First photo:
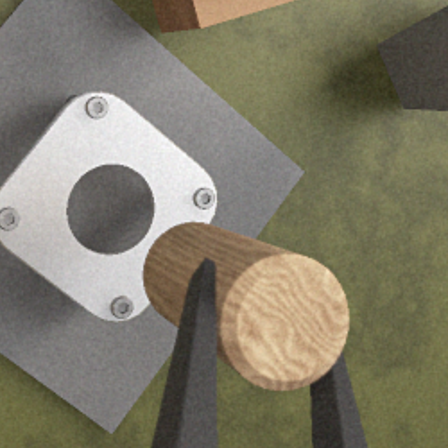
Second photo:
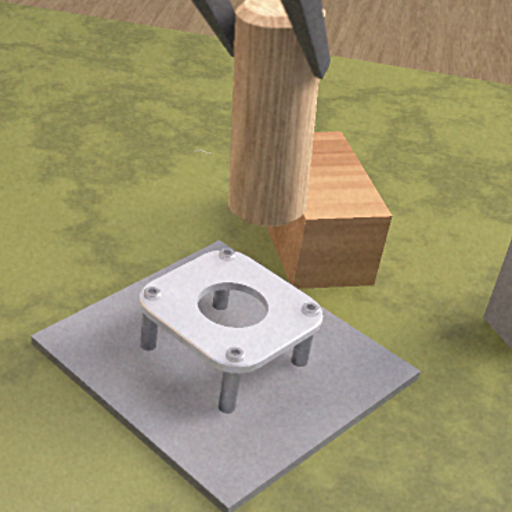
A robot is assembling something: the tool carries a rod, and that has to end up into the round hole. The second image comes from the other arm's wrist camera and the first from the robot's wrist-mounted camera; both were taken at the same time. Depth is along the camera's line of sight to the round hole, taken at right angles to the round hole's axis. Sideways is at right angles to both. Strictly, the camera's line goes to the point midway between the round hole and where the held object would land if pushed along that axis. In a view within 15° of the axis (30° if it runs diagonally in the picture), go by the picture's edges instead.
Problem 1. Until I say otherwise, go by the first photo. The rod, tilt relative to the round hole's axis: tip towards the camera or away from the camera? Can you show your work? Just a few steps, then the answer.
If it were straight, the rod would be seen about 22° from end-on
It's seen about 17° from end-on
Its tail end leans 22 - 17 = 5° towards the camera, so its tip points away from the camera
Answer: away
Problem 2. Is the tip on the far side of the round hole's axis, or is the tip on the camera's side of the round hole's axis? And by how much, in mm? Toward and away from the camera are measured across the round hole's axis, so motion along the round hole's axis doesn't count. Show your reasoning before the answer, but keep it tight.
The first photo: tip at (190, 272), round hole at (111, 209)
The second photo: tip at (266, 210), round hole at (232, 304)
Let g be the gap along the axis, d the offset away from the first photo's camera, and s the offset downward in the first photo
s ≈ 4.8 mm
In the first photo it looks 19.1 mm out along the axis: 0.3 g + 0.95 d - 0.03 s = 19.1
In the second photo it looks 25.6 mm out along the axis: 0.78 g - 0.27 d - 0.56 s = 25.6
Solving: g = 39.0 mm, d = 7.9 mm
Answer: 7.9 mm to the far side
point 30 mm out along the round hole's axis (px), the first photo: (151, 226)
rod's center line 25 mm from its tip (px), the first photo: (229, 292)
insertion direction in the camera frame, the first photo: [-0.35, -0.02, 0.94]
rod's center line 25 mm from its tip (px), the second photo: (272, 123)
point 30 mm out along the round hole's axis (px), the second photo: (245, 220)
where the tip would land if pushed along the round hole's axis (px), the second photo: (248, 324)
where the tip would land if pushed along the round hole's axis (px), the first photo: (132, 242)
